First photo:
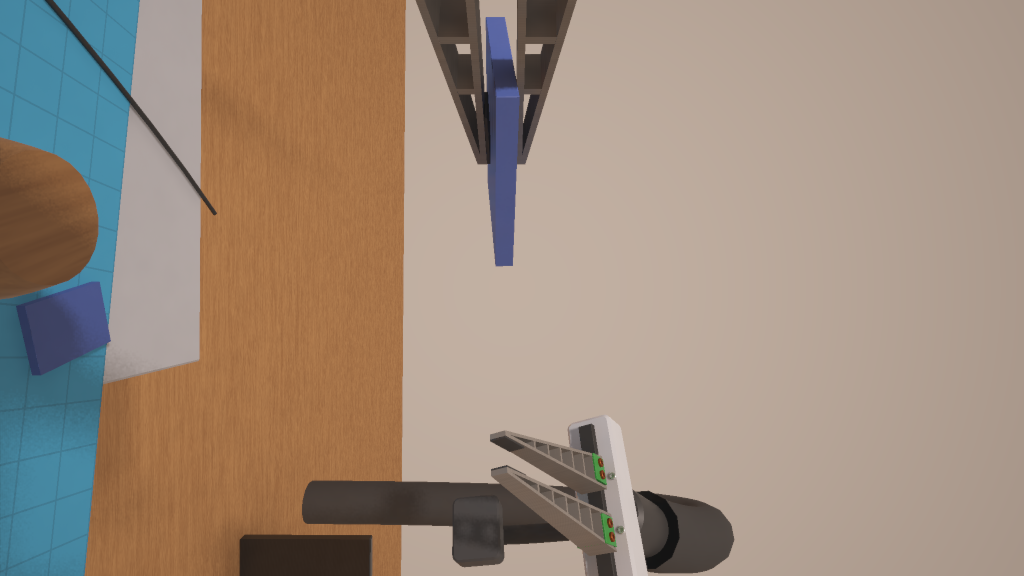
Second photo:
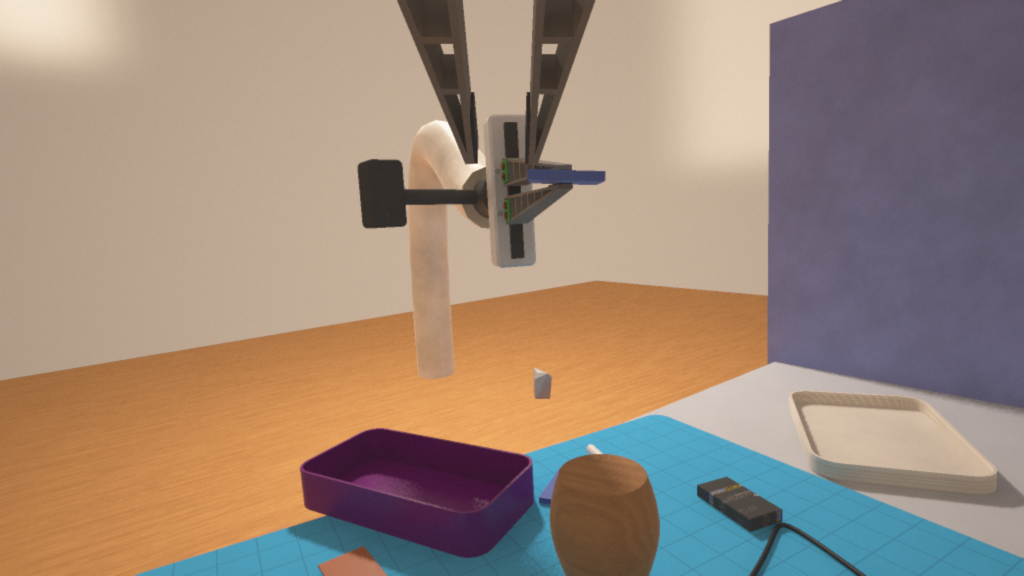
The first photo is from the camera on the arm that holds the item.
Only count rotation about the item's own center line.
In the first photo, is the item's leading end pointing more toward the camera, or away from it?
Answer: away
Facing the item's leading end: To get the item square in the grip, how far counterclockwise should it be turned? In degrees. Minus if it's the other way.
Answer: 5
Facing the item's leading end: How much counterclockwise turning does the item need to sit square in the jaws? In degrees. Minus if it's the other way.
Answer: 5
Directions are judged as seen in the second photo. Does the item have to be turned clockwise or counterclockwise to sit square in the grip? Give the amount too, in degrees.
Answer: counterclockwise, 5 degrees
